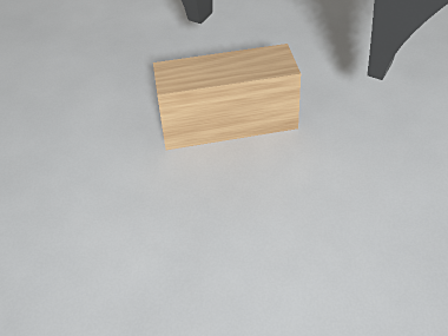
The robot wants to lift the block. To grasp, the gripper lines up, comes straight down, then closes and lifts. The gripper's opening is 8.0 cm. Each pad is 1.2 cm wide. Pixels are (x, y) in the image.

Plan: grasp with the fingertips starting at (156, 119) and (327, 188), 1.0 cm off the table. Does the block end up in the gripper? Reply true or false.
false
